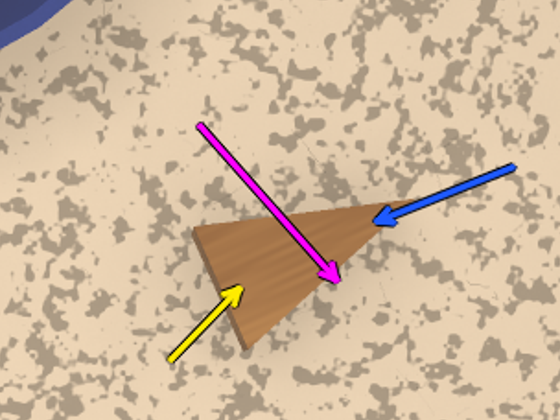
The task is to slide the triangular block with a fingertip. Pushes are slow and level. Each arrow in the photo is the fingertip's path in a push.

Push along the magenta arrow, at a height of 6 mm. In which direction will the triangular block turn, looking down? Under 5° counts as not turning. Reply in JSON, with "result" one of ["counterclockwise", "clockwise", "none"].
{"result": "clockwise"}
